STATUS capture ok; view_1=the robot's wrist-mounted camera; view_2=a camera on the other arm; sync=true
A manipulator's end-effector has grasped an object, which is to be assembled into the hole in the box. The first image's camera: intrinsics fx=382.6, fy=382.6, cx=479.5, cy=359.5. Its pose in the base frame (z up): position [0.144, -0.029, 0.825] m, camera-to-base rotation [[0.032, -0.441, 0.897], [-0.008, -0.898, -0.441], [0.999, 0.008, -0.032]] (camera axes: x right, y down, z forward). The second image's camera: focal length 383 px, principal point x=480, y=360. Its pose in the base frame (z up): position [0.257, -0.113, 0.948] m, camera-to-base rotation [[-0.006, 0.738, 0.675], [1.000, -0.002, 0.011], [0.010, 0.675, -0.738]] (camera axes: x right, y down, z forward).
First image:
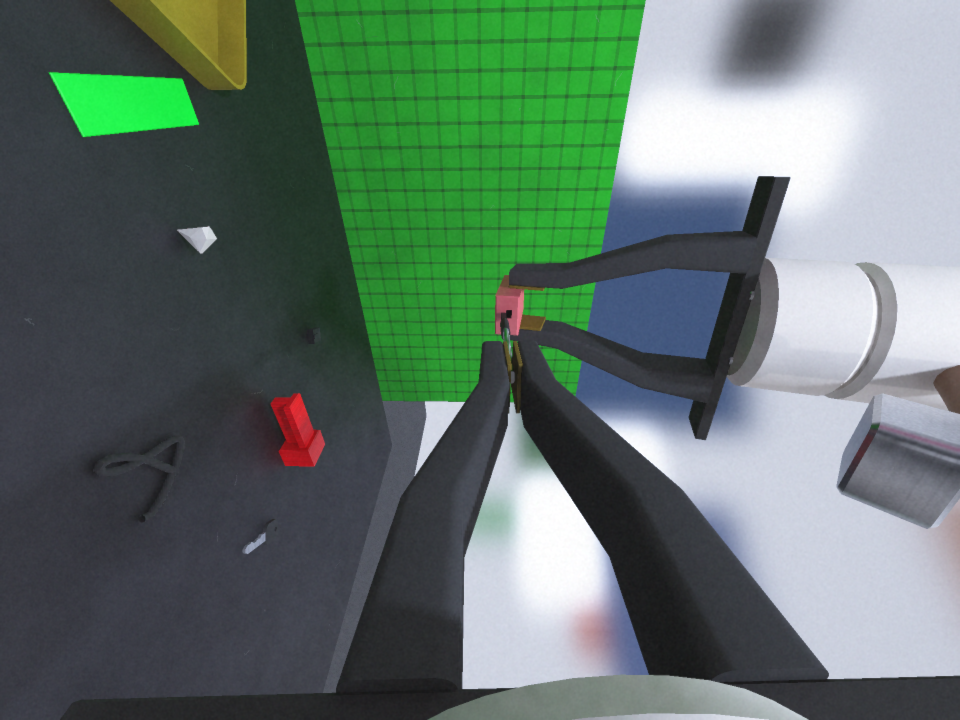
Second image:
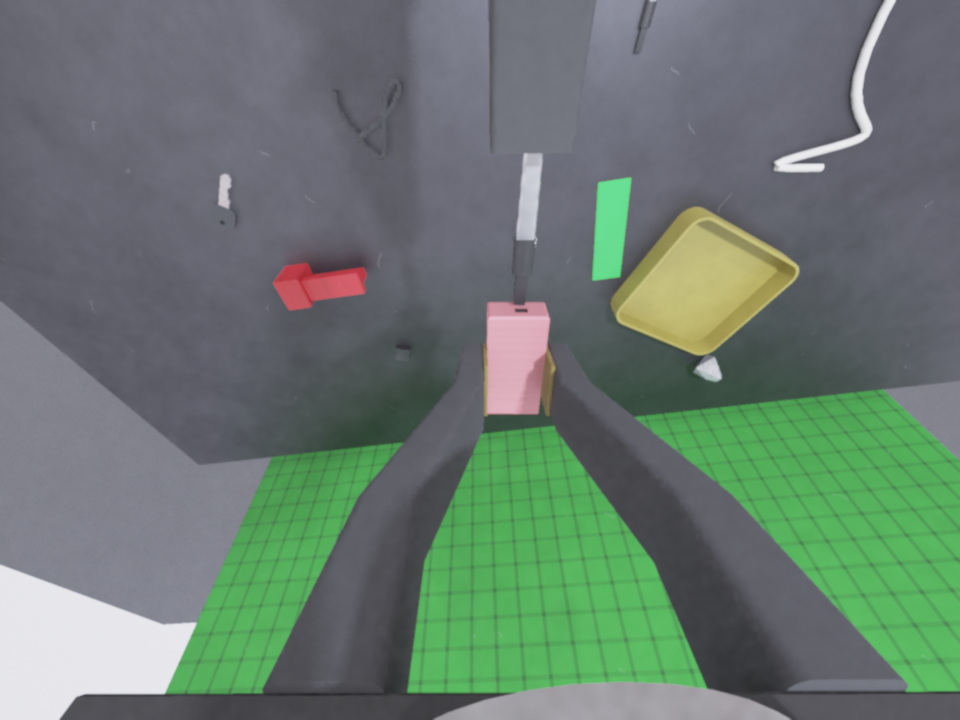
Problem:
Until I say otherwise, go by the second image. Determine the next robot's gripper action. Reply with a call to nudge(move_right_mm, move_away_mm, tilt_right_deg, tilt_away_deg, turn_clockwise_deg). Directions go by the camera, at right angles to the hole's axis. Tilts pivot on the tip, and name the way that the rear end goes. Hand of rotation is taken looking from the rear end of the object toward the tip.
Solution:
nudge(1.0, -2.7, -1, 9, 0)

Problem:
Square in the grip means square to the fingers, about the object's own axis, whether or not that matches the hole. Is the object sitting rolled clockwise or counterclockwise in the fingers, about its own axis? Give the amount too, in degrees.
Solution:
Hard to tell from this view: probably between 20 degrees clockwise and 10 degrees counterclockwise. A closer look or another angle would help.
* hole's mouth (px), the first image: x=508, y=314
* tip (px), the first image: x=503, y=315
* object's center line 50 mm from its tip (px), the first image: x=508, y=356
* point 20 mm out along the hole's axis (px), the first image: x=504, y=327
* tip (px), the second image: x=519, y=303
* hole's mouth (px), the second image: x=521, y=310
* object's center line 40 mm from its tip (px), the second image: x=529, y=191
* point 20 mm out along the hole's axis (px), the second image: x=525, y=256
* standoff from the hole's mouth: 1 mm
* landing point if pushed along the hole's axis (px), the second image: x=518, y=307
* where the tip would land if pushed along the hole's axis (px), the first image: x=503, y=315
